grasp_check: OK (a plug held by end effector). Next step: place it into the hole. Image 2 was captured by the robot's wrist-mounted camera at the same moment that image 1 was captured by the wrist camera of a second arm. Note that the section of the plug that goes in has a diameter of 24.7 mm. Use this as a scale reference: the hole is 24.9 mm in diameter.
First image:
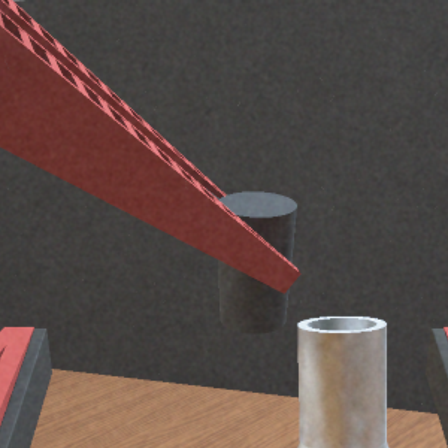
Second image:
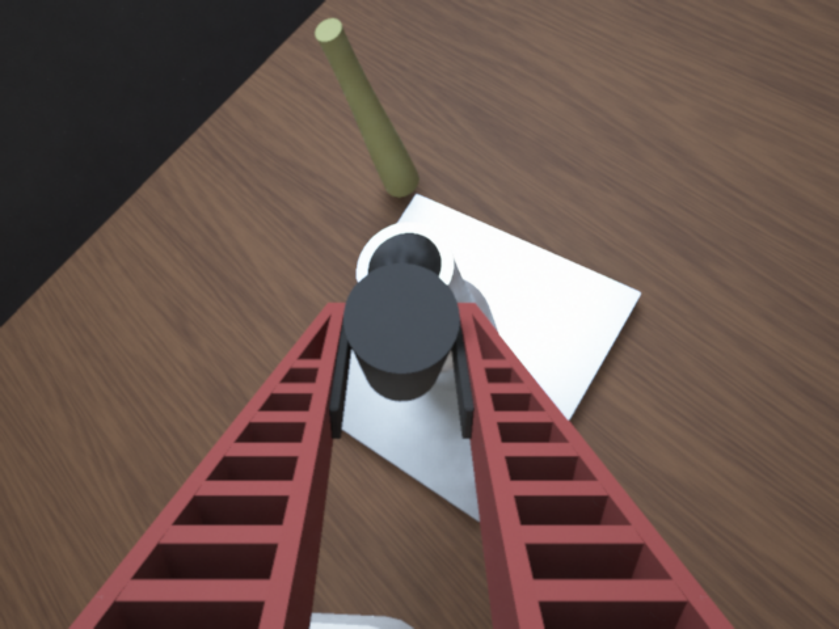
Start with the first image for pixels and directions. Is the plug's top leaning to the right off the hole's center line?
yes

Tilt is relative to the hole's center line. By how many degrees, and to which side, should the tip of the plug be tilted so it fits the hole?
4° to the right

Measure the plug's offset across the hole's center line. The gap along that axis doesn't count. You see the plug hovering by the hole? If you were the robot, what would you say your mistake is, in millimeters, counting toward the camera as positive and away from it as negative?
+11 mm

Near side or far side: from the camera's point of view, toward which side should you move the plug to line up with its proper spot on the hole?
Far side

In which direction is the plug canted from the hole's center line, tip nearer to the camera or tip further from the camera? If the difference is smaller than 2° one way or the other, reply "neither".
further

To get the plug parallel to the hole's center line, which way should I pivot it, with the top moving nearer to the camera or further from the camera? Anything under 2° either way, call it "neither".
further

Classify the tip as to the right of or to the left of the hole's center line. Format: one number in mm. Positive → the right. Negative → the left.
-31

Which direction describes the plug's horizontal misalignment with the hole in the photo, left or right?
Left
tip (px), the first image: [252, 319]
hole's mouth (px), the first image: [341, 324]
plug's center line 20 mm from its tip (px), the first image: [254, 266]
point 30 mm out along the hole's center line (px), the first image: [341, 239]
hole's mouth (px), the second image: [404, 267]
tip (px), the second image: [401, 363]
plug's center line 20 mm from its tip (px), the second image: [401, 344]
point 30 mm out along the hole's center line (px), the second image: [375, 222]
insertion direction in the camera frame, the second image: [0.26, 0.32, 0.91]
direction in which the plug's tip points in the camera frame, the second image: [0.00, 0.32, 0.95]
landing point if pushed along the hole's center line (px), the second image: [405, 367]
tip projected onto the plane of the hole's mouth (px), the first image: [253, 331]
